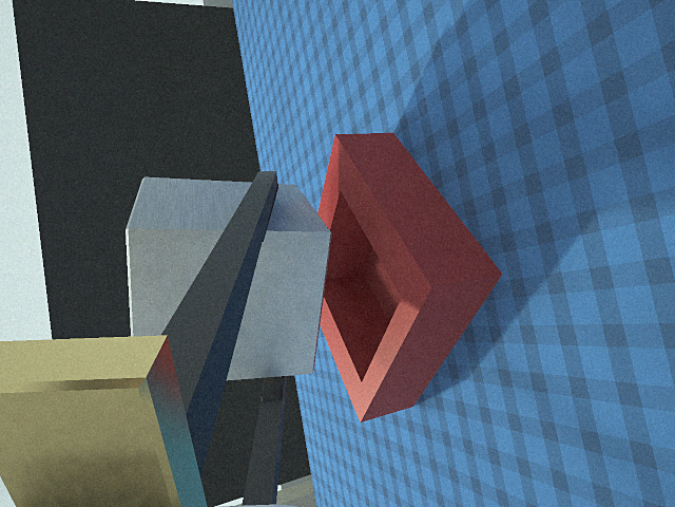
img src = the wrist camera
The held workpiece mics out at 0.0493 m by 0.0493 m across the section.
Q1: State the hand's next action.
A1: Swing the held workpiece's back end 8.0° down in the image and 4.2° towards the camera, pivoting on its leading end. Twist it 22.4° clockwise, as seen from its back end. Move the held workpiece 8.1 mm down in the image and 0.6 mm towards the camera. Then slide it straight in.

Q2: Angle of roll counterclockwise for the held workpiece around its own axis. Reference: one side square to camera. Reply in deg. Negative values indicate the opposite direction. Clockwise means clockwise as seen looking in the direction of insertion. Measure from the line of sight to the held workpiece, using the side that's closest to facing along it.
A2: -26.1
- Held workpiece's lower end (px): (305, 272)
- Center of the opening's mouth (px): (351, 287)
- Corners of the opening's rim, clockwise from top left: (340, 190), (401, 297), (361, 382), (316, 281)
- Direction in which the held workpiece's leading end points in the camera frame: [0.95, 0.00, 0.31]
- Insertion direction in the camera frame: [0.91, -0.13, 0.39]
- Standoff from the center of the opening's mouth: 16.1 mm
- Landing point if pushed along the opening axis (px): (346, 265)
